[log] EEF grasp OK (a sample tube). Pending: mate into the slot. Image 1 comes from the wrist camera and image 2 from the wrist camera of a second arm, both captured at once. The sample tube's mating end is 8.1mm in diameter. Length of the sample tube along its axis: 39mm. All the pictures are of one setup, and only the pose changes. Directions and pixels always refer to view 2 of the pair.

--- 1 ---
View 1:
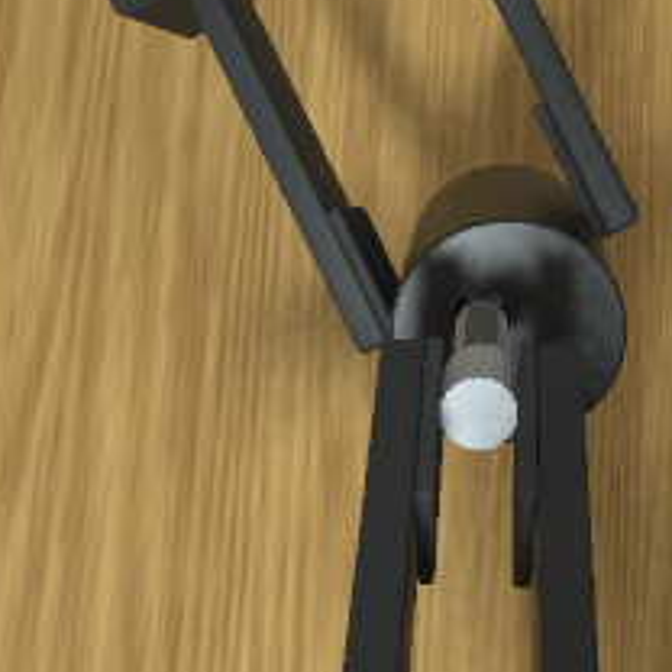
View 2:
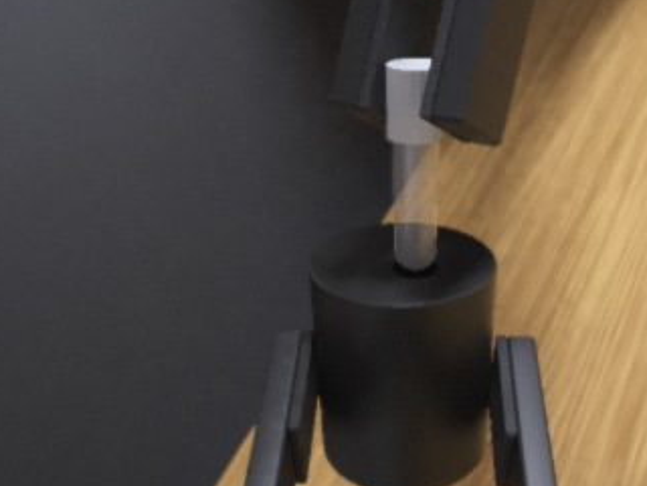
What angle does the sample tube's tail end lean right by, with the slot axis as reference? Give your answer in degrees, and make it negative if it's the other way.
0
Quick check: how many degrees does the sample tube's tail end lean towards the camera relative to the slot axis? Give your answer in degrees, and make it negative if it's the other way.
0
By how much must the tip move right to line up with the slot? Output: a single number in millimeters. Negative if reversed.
0.0
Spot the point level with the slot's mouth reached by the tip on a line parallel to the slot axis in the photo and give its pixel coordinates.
(415, 268)

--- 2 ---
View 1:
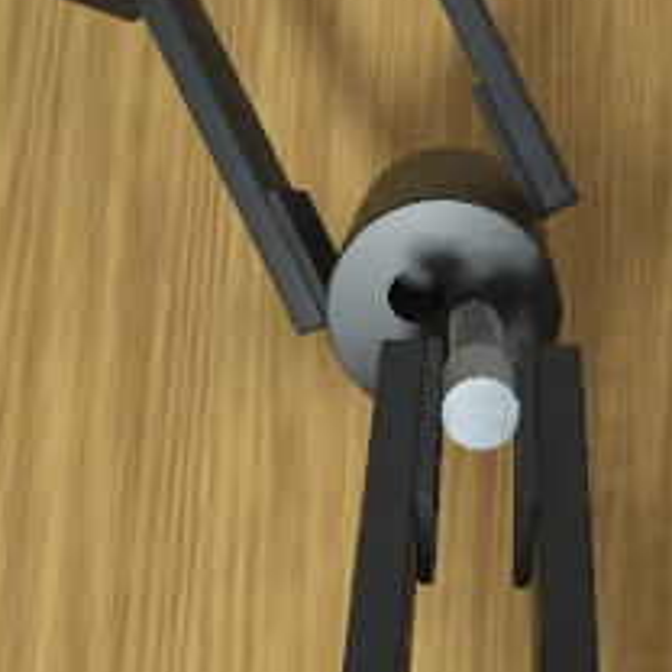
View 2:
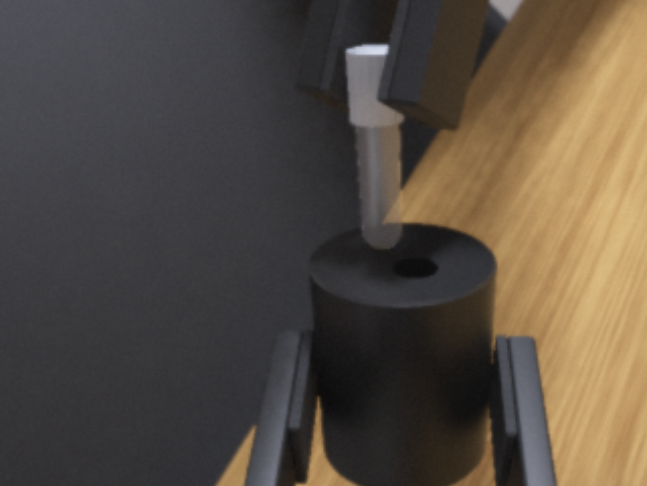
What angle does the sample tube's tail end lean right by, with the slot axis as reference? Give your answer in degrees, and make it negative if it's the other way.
-1
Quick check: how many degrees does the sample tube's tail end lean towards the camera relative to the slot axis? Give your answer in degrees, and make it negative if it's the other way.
-1
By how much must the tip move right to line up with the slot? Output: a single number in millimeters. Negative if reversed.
+6.5
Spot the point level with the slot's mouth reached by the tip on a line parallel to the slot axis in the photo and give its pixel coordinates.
(383, 252)

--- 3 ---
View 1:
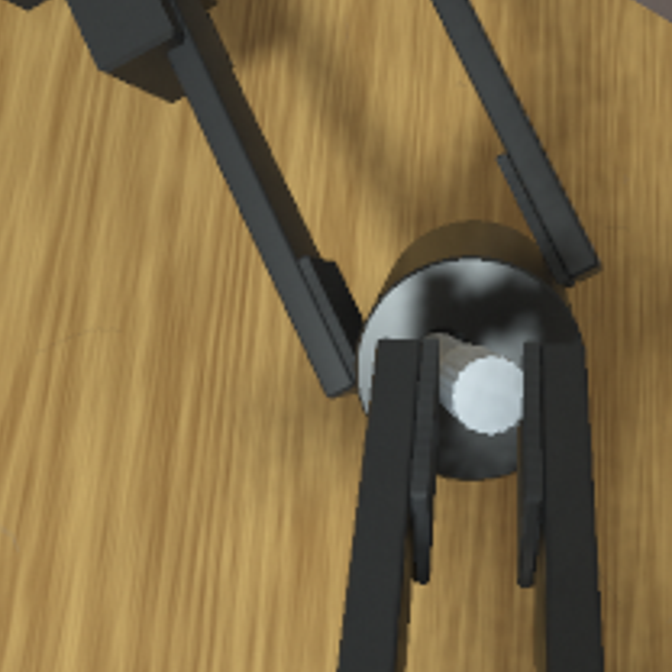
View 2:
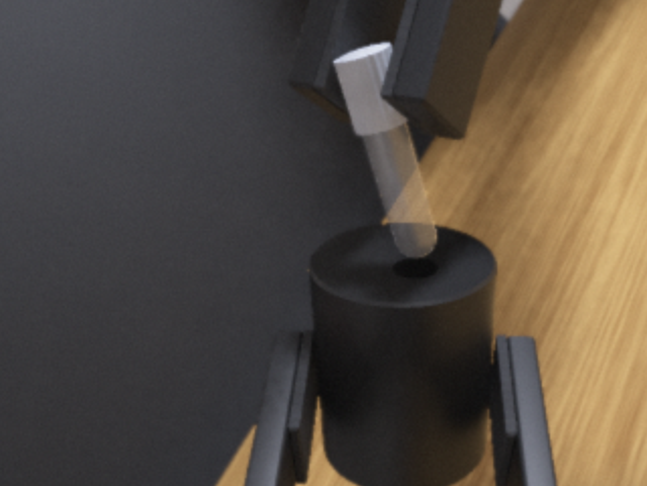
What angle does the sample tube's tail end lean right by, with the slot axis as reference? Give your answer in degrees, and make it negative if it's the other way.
-15
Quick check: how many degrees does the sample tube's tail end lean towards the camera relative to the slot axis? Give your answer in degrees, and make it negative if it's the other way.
-1
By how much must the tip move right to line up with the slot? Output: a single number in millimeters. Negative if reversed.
-1.1
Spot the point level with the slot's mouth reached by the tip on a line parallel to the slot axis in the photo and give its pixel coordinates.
(420, 271)

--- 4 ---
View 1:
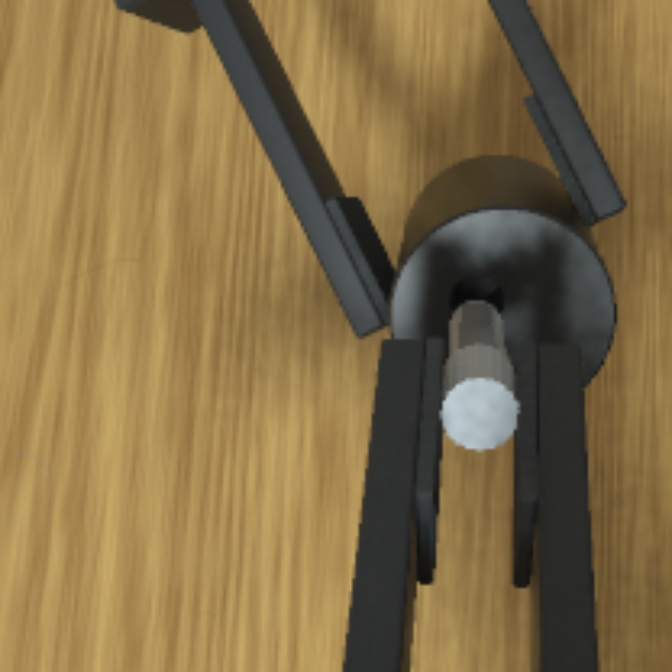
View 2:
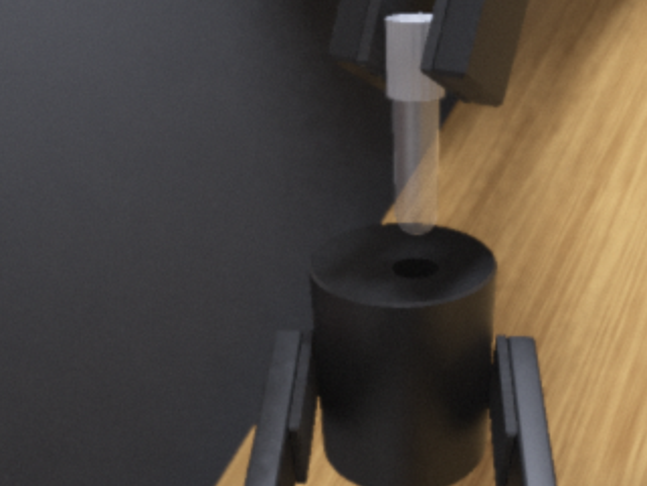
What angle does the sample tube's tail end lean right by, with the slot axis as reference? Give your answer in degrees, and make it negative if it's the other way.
0
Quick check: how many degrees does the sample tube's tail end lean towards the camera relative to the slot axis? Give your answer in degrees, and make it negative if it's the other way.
0
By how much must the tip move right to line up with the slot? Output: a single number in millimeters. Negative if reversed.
-0.3
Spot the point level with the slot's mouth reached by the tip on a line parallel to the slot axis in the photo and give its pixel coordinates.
(416, 267)

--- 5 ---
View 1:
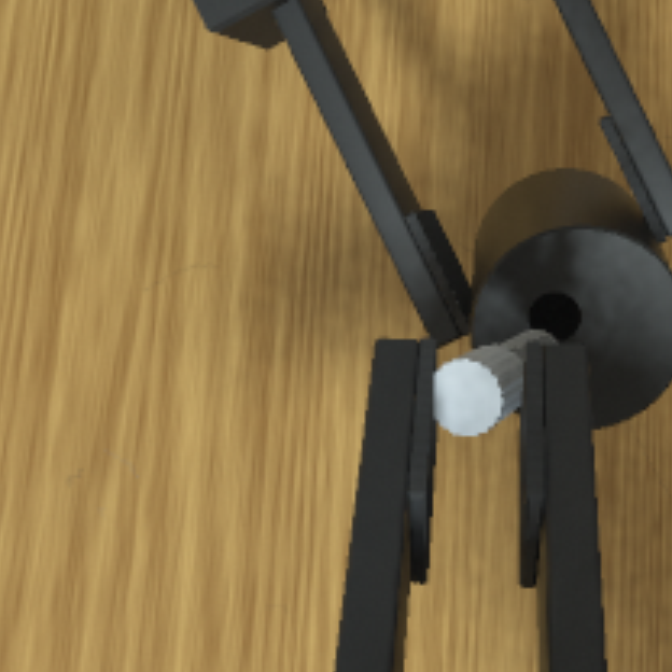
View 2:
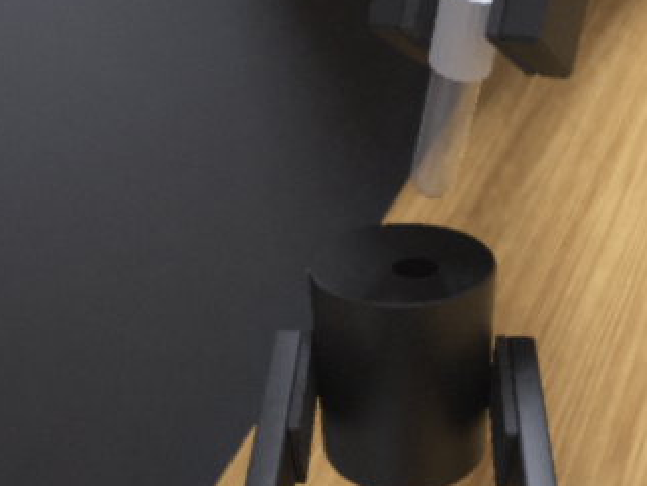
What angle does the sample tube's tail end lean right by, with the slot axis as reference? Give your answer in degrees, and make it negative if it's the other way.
+10
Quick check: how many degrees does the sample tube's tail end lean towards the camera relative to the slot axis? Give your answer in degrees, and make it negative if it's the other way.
+18
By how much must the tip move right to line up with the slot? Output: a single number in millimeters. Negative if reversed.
-2.7
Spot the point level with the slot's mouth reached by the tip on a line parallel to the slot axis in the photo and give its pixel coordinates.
(429, 270)

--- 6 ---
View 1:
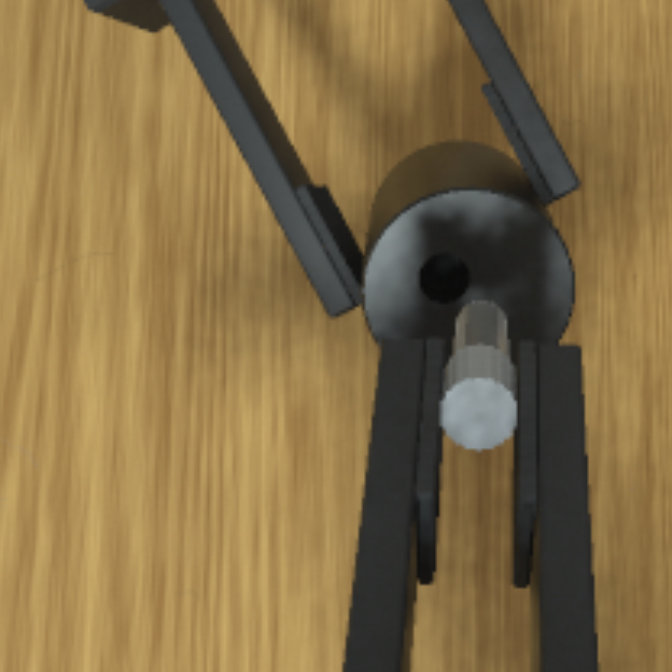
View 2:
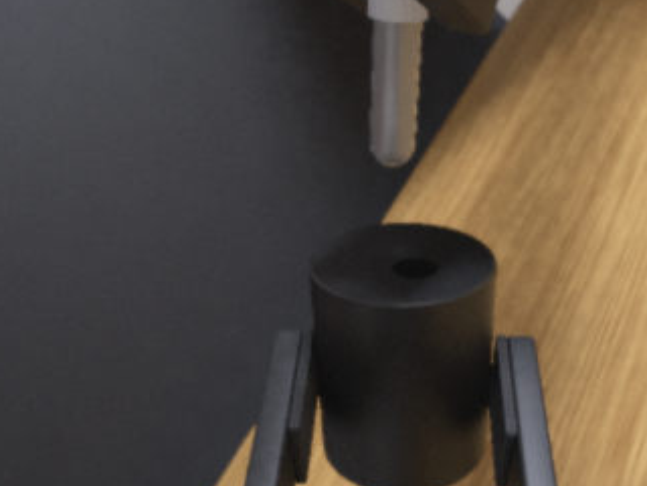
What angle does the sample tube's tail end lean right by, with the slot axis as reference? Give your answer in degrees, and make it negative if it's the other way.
+3
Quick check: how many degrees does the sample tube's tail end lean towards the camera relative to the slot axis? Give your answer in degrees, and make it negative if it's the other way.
+2
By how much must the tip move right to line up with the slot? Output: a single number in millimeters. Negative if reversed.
+4.4
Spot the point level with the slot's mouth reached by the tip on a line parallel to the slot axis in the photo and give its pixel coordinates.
(393, 261)
